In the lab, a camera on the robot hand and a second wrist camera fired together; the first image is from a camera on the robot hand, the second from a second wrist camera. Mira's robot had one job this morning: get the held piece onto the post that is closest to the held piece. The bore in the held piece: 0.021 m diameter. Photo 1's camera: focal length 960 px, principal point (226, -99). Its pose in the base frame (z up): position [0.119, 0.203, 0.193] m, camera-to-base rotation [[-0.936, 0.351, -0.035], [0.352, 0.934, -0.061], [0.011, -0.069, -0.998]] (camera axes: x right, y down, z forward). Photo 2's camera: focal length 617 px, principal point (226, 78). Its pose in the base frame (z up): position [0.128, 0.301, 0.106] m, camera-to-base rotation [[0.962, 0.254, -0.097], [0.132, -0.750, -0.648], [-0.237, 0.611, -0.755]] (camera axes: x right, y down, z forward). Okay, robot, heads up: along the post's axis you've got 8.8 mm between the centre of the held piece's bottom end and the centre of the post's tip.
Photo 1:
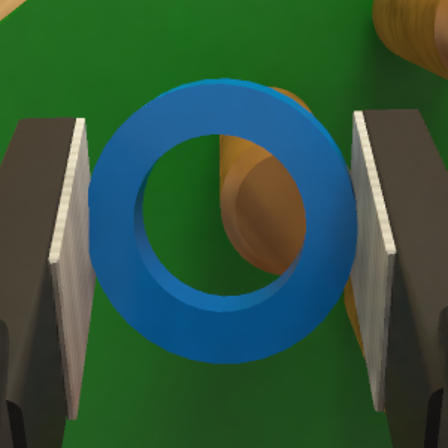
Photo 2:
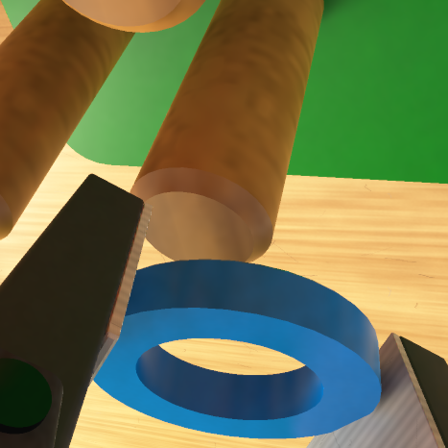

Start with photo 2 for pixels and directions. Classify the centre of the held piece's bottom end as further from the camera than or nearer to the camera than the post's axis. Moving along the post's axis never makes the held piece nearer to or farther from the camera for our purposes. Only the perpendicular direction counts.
further
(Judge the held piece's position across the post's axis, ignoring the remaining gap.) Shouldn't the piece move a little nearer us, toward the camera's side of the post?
Yes
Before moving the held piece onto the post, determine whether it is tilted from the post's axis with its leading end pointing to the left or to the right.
left
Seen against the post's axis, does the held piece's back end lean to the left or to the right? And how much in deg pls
7° right
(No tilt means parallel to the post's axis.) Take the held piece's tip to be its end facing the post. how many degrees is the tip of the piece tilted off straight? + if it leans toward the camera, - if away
+2°
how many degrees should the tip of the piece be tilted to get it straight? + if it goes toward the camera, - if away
-2°
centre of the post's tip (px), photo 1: (290, 208)
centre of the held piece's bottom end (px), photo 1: (224, 210)
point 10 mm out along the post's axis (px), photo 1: (297, 228)
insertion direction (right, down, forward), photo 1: [-0.01, 0.07, 1.00]
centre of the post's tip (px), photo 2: (194, 233)
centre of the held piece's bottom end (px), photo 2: (233, 336)
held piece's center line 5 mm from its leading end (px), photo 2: (228, 379)
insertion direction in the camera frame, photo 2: [0.24, -0.61, 0.76]
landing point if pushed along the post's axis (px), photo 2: (249, 272)
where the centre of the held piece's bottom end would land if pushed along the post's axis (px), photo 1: (223, 194)
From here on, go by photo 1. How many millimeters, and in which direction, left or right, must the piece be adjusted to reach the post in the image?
9.1 mm, right
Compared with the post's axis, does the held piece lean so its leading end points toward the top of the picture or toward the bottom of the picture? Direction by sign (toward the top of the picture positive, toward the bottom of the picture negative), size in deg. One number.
+1
